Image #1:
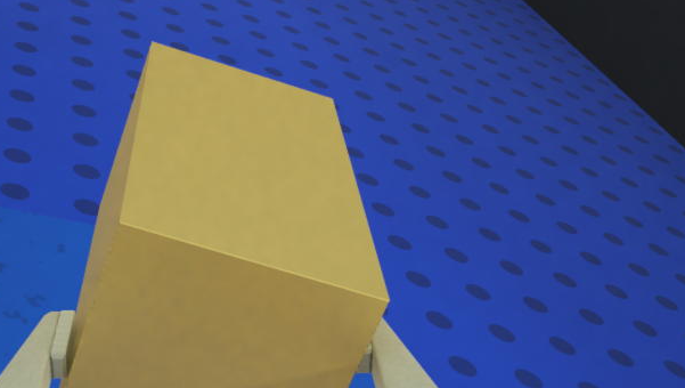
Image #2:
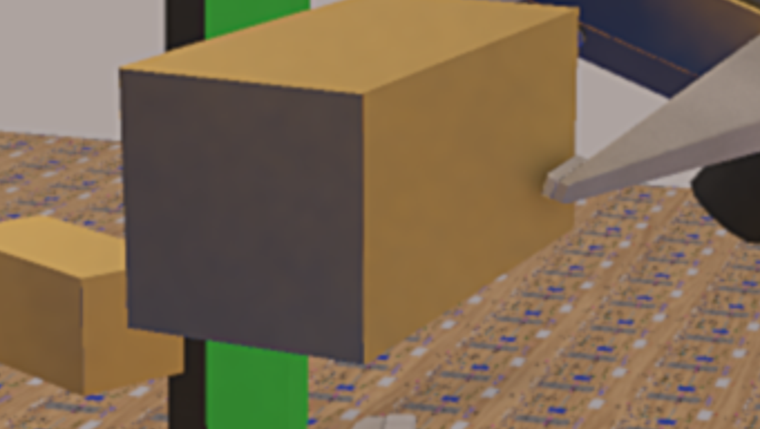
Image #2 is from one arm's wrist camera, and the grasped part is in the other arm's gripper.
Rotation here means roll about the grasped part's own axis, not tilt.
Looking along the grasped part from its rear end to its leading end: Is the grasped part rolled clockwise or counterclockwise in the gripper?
clockwise

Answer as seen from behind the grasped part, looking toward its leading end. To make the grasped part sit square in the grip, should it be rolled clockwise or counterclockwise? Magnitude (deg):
counterclockwise, 19°

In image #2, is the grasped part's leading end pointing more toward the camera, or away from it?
toward

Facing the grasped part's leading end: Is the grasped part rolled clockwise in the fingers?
no
